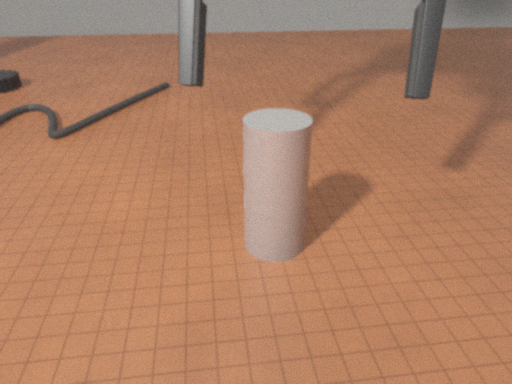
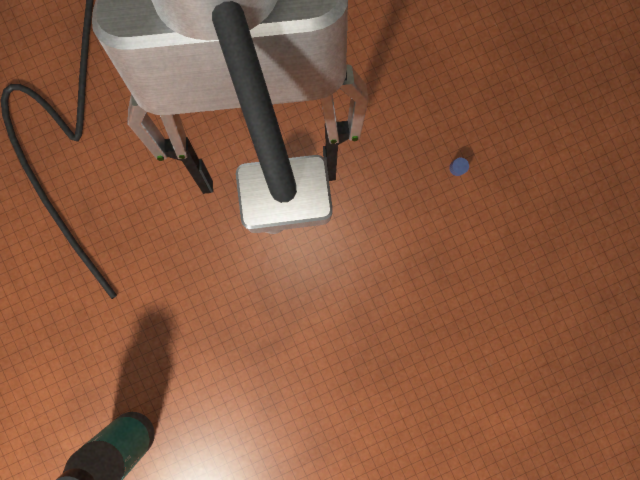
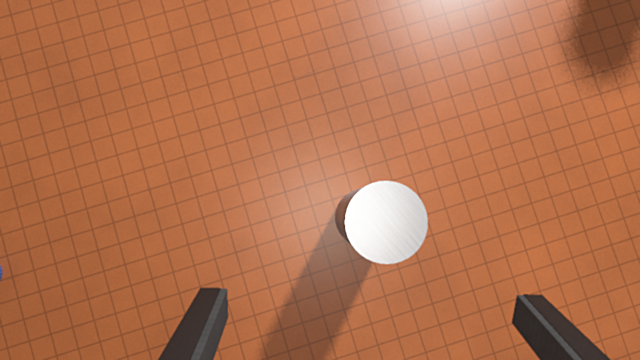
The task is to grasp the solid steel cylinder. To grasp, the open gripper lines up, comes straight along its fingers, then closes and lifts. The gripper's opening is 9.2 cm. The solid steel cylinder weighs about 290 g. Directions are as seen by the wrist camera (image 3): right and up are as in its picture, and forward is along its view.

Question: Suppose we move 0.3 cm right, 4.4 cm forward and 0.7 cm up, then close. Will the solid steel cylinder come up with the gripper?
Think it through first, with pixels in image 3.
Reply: Open fingertips: (259, 253) and (471, 258)
Their height above the table: 2.2 cm
Way in: clear.
The fingers overlap it by 0.8 cm from their tips.
They only catch its edge, so the first finger pushes it aside.
Answer: No

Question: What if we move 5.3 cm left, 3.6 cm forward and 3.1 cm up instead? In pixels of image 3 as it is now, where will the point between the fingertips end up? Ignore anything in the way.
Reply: (231, 203)

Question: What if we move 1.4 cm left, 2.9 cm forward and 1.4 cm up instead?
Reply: (326, 247)

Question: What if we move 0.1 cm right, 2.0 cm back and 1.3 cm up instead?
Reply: (386, 281)

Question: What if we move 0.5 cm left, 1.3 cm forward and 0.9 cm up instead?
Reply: (353, 267)
